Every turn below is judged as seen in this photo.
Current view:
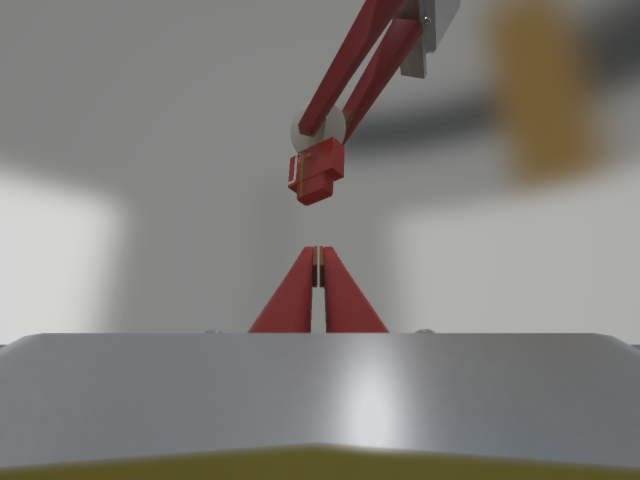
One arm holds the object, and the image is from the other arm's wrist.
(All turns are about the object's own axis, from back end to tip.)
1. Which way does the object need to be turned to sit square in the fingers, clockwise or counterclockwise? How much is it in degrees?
23 degrees clockwise
